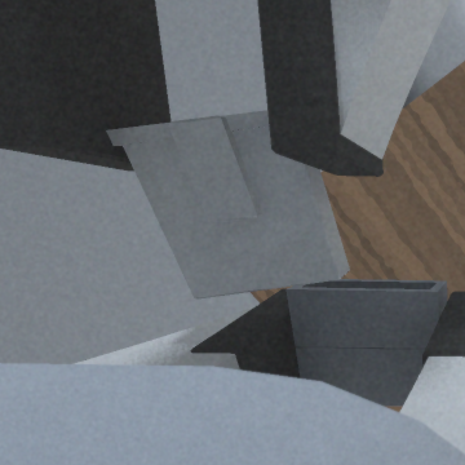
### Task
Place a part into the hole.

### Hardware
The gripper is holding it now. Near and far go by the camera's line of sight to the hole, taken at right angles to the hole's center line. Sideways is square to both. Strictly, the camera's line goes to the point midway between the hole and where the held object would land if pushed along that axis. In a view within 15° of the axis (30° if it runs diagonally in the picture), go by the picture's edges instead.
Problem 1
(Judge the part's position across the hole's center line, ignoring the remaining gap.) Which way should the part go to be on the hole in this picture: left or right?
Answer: right
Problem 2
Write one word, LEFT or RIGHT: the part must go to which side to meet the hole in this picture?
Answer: RIGHT
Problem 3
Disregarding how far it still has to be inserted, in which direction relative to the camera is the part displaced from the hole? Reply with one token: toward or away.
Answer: toward
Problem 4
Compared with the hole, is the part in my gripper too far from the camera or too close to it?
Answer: It's too close to the camera.
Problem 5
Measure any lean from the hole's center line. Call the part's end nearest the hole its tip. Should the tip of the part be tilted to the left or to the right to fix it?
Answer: The tip should be tilted to the left.
